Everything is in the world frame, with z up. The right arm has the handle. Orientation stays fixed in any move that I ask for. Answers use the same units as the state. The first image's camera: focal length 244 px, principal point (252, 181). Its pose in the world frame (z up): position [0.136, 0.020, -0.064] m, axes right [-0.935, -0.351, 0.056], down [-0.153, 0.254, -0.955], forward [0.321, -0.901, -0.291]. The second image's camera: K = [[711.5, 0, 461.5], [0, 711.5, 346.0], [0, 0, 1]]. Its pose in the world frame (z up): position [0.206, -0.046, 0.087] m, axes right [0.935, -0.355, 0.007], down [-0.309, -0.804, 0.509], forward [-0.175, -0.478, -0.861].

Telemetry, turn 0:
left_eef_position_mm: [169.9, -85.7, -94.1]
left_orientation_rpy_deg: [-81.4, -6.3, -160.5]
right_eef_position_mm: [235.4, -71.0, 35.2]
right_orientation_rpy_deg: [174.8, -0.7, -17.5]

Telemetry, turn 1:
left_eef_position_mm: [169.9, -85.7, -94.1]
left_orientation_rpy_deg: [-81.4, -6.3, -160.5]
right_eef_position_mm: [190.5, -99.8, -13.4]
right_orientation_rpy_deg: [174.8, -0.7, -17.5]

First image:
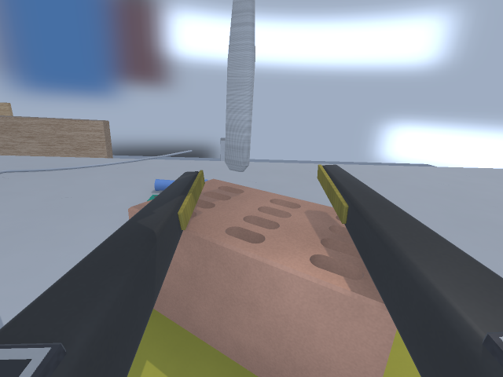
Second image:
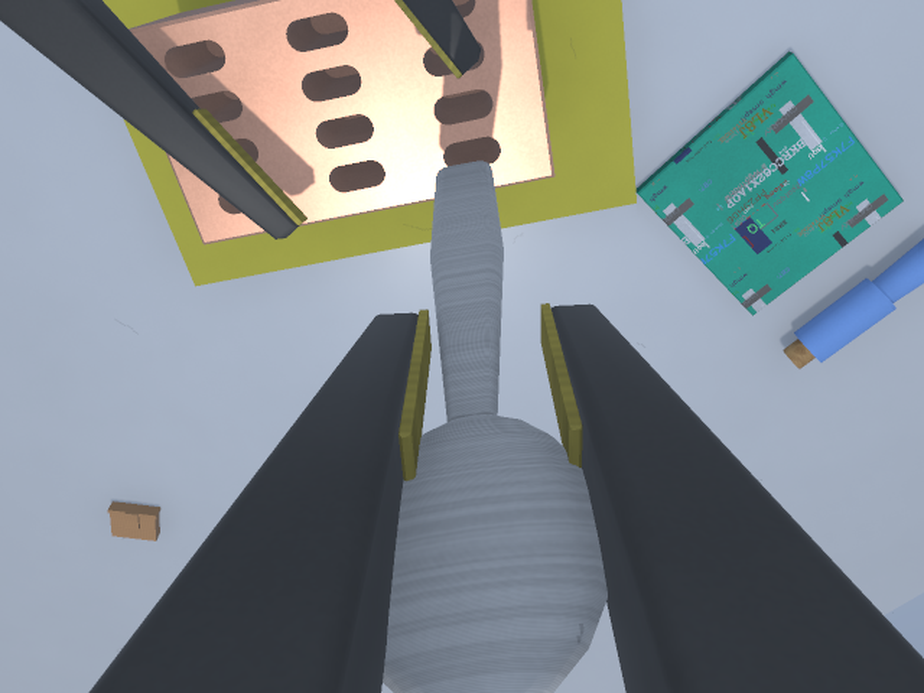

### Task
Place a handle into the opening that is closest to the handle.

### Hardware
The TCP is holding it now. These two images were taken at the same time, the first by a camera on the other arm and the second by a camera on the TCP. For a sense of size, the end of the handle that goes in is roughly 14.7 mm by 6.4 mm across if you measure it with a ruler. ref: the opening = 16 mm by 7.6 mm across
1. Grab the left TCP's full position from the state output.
[169.9, -85.7, -94.1]

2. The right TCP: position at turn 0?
[235.4, -71.0, 35.2]
